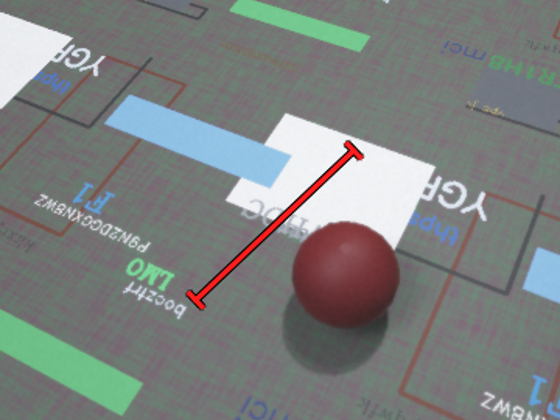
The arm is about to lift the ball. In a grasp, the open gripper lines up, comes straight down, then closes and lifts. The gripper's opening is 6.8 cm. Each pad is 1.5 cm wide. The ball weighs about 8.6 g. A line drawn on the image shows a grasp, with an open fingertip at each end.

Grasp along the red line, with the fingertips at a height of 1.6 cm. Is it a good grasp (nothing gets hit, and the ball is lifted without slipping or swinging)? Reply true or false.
false
